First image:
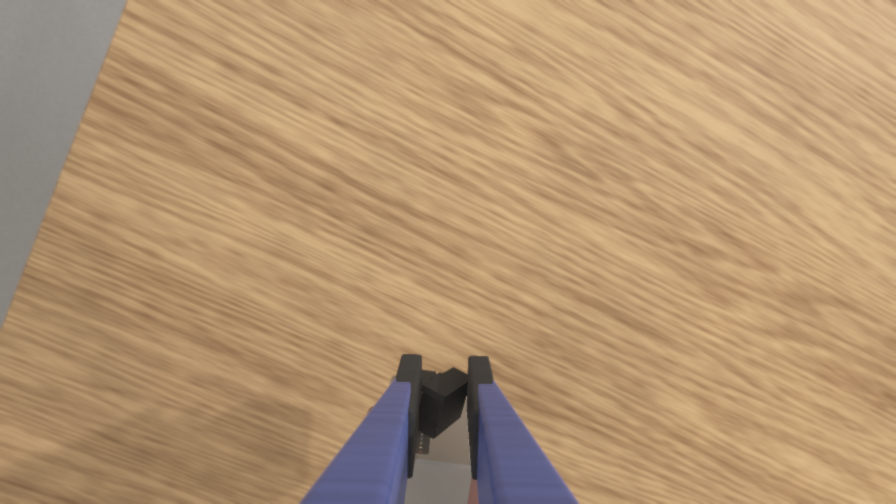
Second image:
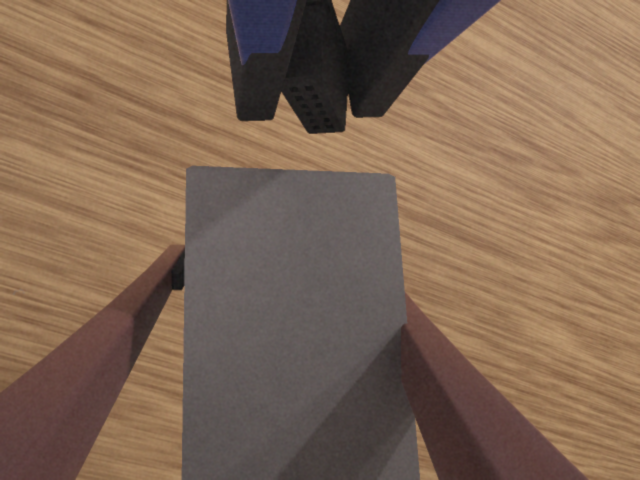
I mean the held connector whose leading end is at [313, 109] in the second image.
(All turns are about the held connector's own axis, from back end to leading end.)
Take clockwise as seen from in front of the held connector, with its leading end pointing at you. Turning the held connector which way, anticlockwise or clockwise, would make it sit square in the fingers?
Clockwise

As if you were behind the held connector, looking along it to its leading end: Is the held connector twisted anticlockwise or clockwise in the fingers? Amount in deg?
Clockwise, 29°

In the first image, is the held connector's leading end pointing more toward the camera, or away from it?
Away
